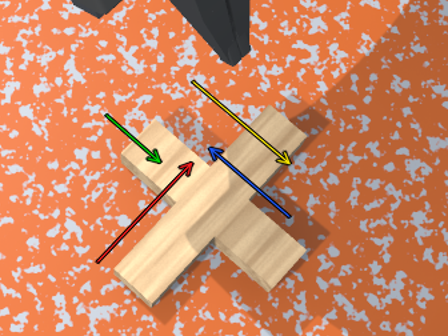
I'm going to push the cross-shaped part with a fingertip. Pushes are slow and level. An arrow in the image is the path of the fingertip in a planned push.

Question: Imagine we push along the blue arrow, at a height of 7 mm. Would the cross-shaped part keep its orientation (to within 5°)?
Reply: No.
